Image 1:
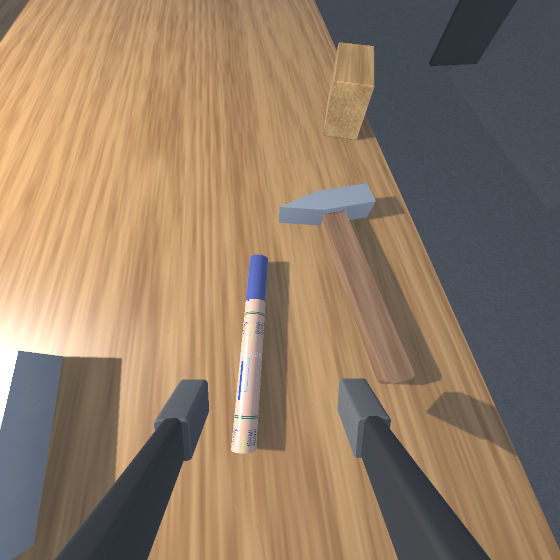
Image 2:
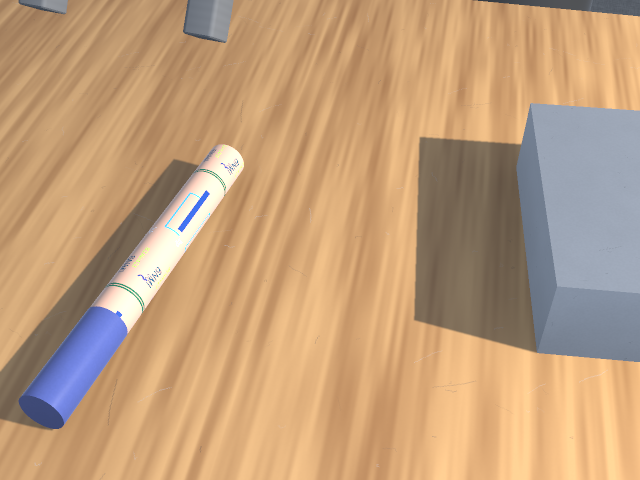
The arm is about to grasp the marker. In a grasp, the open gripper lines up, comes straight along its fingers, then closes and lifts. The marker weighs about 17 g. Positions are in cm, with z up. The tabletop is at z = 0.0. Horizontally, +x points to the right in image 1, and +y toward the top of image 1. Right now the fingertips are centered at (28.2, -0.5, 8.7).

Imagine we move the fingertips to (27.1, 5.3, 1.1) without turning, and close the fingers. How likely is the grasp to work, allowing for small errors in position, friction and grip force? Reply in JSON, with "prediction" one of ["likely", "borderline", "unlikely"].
{"prediction": "likely"}

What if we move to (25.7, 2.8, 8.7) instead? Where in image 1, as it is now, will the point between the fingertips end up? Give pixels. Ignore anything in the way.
(219, 313)

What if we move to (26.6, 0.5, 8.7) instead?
(234, 369)

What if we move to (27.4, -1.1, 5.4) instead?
(258, 405)

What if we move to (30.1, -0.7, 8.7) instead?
(321, 400)
